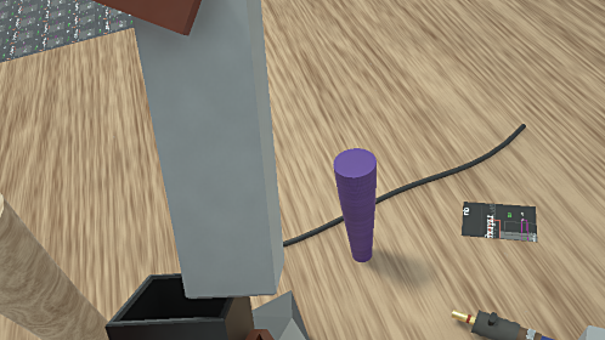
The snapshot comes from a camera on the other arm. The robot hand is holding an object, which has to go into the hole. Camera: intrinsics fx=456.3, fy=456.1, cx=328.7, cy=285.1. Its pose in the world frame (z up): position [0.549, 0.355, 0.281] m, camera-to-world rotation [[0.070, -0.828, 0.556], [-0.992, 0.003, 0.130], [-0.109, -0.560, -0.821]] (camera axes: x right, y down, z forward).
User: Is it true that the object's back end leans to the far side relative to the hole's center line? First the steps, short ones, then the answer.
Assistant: If it were straight, the object would be seen about 66° from end-on
It's seen about 67° from end-on
Its back end leans 67 - 66 = 1° to the far side, so its tip points to the near side
Final answer: Yes

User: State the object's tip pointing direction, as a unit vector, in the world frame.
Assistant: [-0.52, 0.01, -0.85]

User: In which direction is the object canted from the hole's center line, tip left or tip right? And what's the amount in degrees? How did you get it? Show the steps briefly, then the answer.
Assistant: Tip at (239, 280)
50 mm back along its center line: (207, 42)
If it were straight, that would be at (200, 42)
The difference has a component of 6.5 px right
At about 5.35 px/mm, that's 6.5 / 5.35 = 1.2 mm
Its back end leans asin(1.2 / 50) = 1° that way, so its tip points left
Final answer: 1° left

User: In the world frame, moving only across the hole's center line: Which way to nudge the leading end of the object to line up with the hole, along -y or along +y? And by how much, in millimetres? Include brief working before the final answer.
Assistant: Move right ≈ -13.7 mm, along [0.36, -0.91, -0.20]
Move to the far side ≈ 4.7 mm, along [0.79, 0.41, -0.45]
y: -13.7 × -0.91 + 4.7 × 0.41 = 14.4 mm
Final answer: 14.4 mm +y

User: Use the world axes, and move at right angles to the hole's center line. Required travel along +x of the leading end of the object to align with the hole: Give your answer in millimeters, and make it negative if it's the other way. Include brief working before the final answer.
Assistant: Move right ≈ -13.7 mm, along [0.36, -0.91, -0.20]
Move to the far side ≈ 4.7 mm, along [0.79, 0.41, -0.45]
x: -13.7 × 0.36 + 4.7 × 0.79 = -1.2 mm
Final answer: -1.2

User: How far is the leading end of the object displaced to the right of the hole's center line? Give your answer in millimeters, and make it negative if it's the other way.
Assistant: 13.7

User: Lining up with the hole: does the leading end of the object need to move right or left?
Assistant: Left

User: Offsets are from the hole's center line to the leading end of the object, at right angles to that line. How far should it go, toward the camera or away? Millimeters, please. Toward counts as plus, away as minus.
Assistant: -4.7 mm

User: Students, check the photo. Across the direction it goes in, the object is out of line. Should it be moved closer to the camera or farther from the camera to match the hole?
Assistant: Farther

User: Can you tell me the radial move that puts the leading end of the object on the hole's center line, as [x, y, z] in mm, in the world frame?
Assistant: [-1.2, 14.4, 0.7]

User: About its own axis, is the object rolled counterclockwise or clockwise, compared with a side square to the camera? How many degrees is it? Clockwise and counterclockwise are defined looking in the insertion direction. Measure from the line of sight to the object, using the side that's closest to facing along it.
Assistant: 13° clockwise

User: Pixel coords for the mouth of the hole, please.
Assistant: (182, 294)

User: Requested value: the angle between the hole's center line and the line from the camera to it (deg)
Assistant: 65

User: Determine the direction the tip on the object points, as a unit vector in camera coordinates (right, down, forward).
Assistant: [0.05, 0.91, 0.41]

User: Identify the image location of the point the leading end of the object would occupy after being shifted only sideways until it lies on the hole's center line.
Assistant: (179, 283)

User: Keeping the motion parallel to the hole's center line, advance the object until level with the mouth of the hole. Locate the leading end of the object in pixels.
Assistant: (241, 291)
